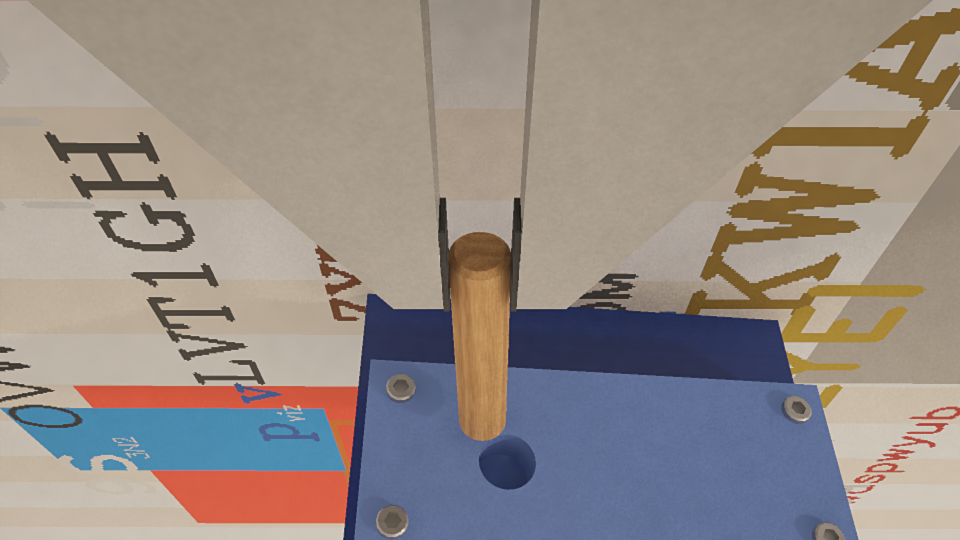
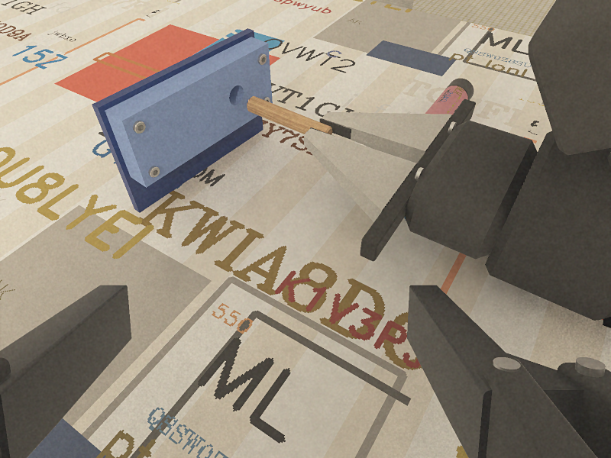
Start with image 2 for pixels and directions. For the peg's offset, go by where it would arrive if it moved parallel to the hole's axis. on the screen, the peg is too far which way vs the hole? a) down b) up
a
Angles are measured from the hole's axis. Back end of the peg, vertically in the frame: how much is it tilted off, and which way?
3°, up
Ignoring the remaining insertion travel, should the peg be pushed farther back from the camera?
No.
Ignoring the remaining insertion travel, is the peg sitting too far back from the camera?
Yes.
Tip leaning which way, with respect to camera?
Toward the camera.
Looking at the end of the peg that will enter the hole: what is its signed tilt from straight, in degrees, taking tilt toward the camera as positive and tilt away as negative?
8°
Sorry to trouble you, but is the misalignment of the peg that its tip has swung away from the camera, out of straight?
No
